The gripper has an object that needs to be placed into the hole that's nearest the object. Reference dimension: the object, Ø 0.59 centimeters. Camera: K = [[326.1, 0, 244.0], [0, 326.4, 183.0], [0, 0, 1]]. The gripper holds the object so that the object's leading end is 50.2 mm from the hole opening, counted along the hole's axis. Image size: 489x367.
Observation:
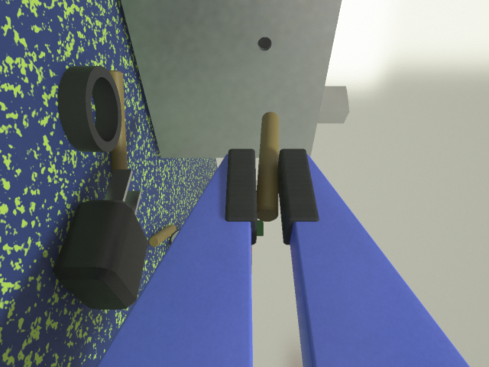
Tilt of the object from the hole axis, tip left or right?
Right
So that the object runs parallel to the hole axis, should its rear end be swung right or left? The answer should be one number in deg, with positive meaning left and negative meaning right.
-4
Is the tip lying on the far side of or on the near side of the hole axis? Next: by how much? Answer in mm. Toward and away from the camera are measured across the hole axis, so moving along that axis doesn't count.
Far side, 3.3 mm
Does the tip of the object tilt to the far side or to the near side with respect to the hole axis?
Far side
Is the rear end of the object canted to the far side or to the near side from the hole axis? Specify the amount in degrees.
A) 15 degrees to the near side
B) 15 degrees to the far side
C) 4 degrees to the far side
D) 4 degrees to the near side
D
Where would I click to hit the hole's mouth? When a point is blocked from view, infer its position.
(264, 44)
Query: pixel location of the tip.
(270, 118)
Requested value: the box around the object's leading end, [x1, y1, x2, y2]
[263, 112, 277, 124]
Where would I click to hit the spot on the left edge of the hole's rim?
(257, 44)
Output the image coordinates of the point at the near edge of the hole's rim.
(264, 37)
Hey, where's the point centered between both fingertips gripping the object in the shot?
(266, 162)
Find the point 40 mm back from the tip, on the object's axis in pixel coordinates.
(267, 202)
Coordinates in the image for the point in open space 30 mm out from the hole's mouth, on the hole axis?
(267, 79)
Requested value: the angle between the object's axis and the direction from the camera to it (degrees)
32 degrees
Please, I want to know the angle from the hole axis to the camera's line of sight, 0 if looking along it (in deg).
25 degrees
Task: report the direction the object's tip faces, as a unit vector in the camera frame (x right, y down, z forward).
[0.08, -0.69, 0.72]
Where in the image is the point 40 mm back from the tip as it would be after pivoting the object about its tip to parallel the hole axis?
(278, 209)
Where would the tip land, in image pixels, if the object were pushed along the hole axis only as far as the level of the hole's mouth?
(264, 51)
